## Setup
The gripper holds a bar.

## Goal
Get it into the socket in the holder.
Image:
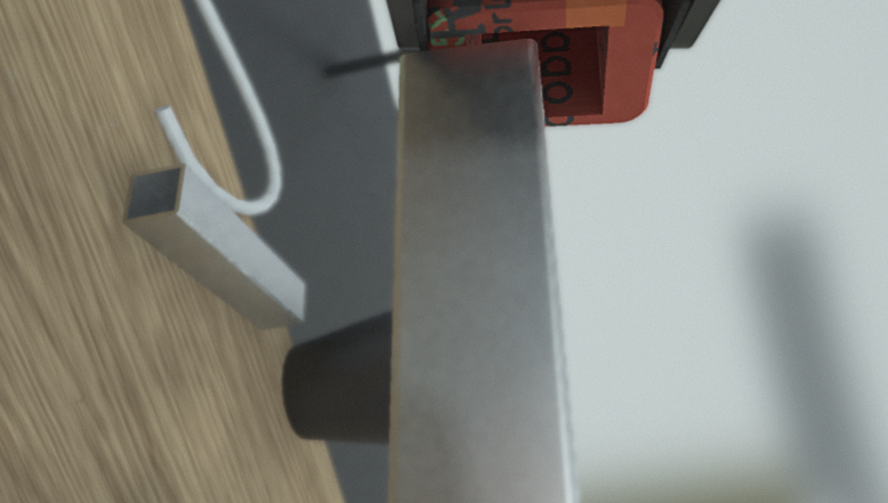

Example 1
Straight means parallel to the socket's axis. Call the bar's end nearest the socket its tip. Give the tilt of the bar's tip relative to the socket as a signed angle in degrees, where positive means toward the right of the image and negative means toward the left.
-3°

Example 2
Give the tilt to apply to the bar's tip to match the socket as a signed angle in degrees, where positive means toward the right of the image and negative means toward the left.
+3°

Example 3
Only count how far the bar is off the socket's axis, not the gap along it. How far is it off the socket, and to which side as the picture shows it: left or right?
9.6 mm to the left

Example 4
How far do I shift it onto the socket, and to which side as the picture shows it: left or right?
9.6 mm to the right

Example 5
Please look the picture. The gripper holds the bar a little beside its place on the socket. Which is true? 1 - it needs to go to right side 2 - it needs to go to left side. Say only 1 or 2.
1

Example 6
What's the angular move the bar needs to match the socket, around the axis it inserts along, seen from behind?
2 degrees clockwise
